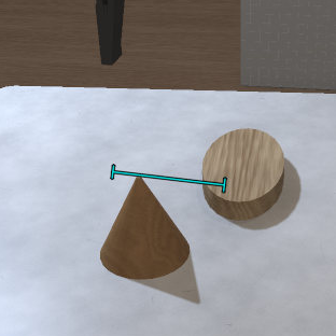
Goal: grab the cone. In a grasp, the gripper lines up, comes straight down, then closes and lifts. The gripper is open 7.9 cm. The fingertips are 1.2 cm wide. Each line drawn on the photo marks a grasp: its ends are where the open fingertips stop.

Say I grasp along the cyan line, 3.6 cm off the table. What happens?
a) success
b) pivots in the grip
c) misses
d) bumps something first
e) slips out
c
